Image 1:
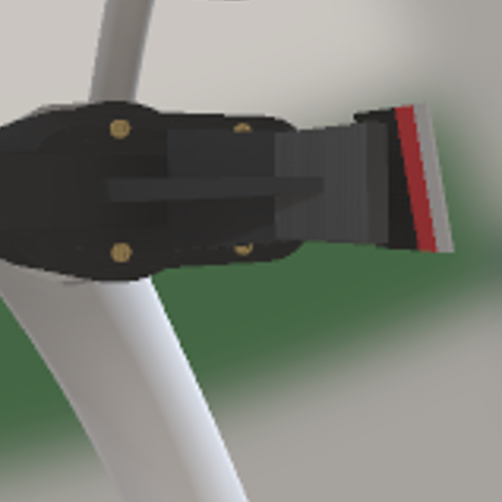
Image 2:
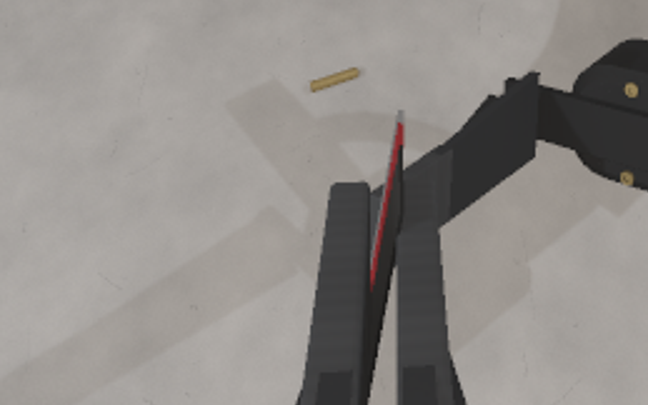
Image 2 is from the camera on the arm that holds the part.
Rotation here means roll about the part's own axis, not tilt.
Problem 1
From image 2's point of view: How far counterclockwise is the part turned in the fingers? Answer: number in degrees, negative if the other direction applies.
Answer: -10

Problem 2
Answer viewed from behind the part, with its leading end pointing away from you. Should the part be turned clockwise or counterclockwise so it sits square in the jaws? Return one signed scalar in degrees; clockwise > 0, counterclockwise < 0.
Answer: -10

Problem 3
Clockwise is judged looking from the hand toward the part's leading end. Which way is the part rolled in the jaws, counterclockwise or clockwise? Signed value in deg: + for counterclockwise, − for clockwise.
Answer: -10

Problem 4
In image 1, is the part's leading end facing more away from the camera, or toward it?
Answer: toward
